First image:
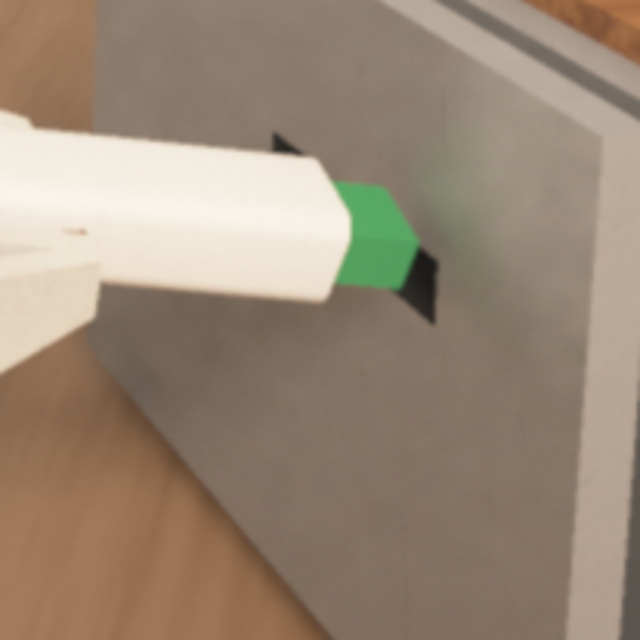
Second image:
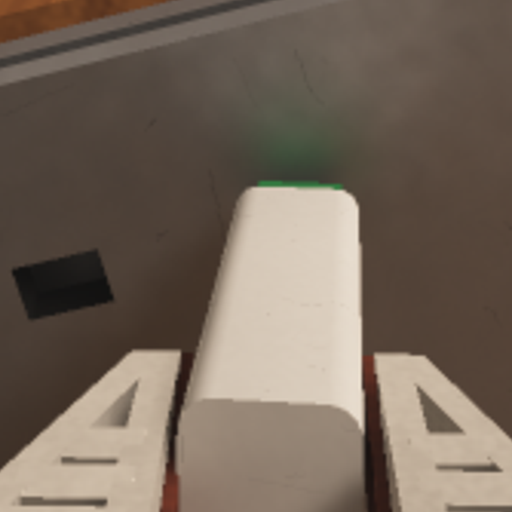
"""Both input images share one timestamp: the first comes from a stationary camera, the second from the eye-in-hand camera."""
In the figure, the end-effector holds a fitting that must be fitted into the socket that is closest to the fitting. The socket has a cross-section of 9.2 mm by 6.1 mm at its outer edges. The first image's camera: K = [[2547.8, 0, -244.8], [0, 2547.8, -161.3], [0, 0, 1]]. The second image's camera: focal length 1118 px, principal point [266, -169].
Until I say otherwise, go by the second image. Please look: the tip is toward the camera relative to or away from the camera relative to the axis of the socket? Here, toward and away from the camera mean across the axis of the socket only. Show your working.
The second image: tip at [300, 206], socket at [306, 228]
The first image: tip at [393, 237], socket at [412, 274]
Let g be the gap along the axis, d the offset away from the second image's camera, and s the offset to the right in the second image
s ≈ -0.6 mm
In the second image it looks -2.0 mm out along the axis: 0.53 g + 0.85 d = -2.0
In the first image it looks 1.1 mm out along the axis: 0.9 g + 0.26 d - 0.34 s = 1.1
Solving: g = 2.0 mm, d = -3.6 mm
Answer: toward
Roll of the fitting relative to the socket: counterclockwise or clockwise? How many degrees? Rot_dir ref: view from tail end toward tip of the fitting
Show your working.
Across its tip, its midline runs from [261, 204] to [339, 208]
Matched to the socket, that would run from [262, 215] to [338, 197]
So it's rolled about 16° clockwise
Answer: clockwise, 16 degrees
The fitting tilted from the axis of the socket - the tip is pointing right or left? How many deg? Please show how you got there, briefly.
Tip at [300, 206]
30 mm back along its center line: [281, 367]
If it were straight, that would be at [305, 433]
The difference has a component of 22.1 px left
At about 14.01 px/mm, that's 22.1 / 14.01 = 1.6 mm
Its tail end leans asin(1.6 / 30) = 3° that way, so its tip points right
Answer: right, 3 degrees
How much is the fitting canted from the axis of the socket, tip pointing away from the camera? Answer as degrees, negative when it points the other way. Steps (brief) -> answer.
If it were straight, the fitting would be seen about 31° from end-on
It's seen about 21° from end-on
Its tail end leans 31 - 21 = 10° toward the camera, so its tip points away from the camera
Answer: 10
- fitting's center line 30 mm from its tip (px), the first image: [72, 206]
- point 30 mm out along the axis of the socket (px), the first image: [88, 304]
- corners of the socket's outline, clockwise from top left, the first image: [390, 222], [438, 261], [434, 328], [386, 287]
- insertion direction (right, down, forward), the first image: [0.98, -0.05, 0.21]
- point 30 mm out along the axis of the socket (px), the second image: [314, 455]
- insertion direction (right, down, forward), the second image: [0.02, -0.21, 0.98]
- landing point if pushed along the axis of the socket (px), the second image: [300, 194]
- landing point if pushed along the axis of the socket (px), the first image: [416, 235]
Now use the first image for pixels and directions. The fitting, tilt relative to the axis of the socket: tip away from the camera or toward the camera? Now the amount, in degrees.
away, 4 degrees
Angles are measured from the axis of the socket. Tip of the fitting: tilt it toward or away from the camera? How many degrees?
Toward, 4°
